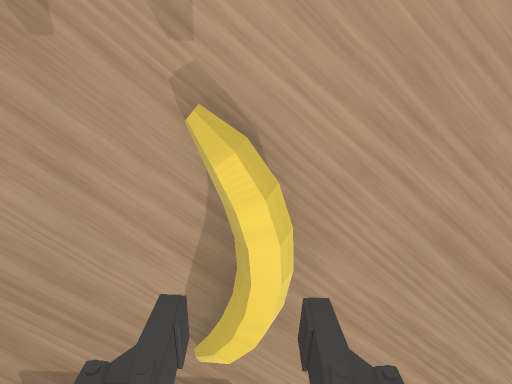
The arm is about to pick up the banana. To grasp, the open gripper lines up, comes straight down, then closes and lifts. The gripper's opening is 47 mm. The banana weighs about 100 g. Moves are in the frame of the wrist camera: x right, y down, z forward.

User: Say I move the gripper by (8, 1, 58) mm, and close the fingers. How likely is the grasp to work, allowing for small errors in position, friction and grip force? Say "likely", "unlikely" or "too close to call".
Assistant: too close to call

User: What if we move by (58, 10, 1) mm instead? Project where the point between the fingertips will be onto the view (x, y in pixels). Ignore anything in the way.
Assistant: (382, 339)

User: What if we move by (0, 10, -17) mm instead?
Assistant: (242, 361)
